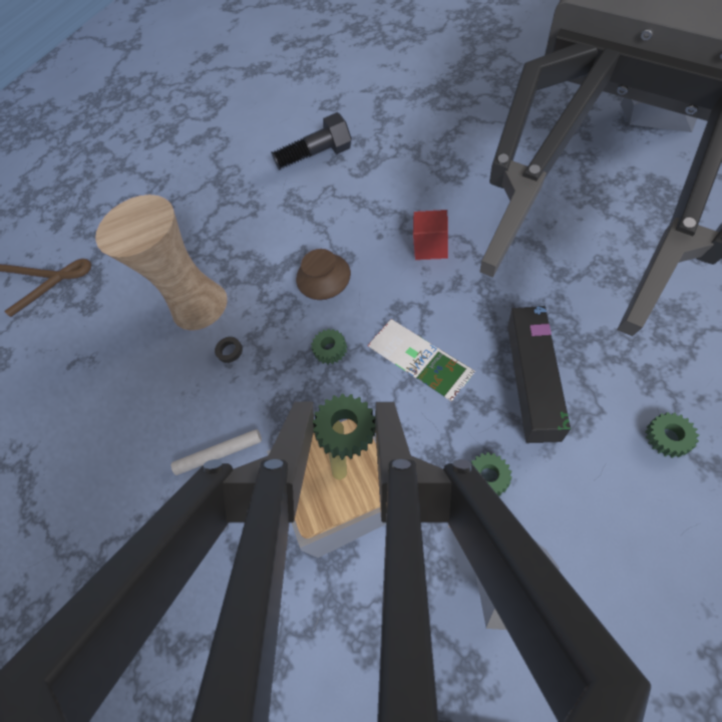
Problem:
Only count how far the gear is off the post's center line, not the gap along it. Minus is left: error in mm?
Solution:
3.8 mm
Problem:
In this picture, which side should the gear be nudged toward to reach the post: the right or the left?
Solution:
It should be nudged toward the left.
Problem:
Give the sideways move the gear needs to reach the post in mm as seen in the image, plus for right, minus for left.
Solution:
-3.8 mm
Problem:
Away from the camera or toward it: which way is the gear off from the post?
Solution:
toward
